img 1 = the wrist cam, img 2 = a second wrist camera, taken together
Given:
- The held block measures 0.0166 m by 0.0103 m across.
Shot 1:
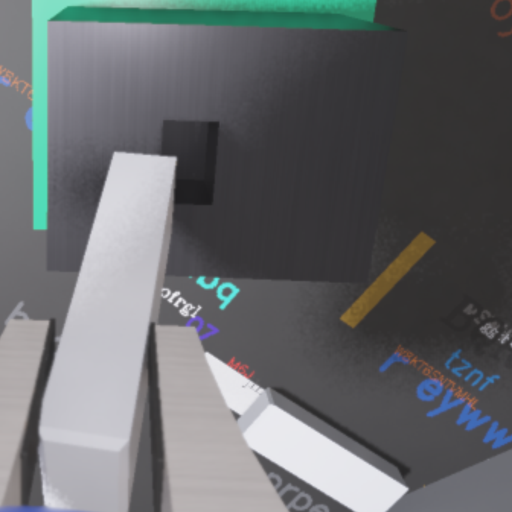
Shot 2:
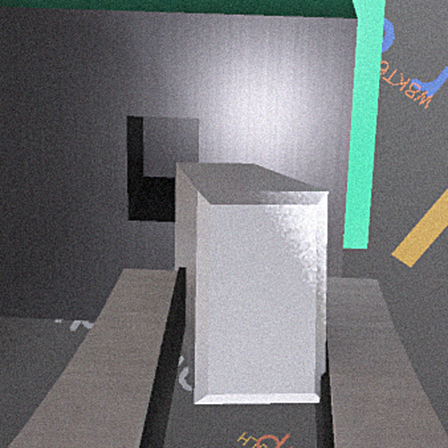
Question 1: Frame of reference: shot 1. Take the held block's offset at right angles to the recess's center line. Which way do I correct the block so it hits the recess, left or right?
right

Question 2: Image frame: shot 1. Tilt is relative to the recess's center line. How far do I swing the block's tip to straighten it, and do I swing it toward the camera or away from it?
18°, away from the camera

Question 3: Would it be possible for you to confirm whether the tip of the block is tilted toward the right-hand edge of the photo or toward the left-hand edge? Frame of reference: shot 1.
It is tilted toward the right-hand edge.

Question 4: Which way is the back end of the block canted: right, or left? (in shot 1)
It's canted left.

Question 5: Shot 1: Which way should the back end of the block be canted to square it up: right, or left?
It should be canted right.

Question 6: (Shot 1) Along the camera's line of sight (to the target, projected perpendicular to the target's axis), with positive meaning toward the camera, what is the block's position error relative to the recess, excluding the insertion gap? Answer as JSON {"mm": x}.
{"mm": 1.9}

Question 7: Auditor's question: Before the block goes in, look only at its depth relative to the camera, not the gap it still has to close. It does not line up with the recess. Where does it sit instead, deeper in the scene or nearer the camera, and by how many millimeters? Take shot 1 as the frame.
Nearer the camera, 1.9 mm
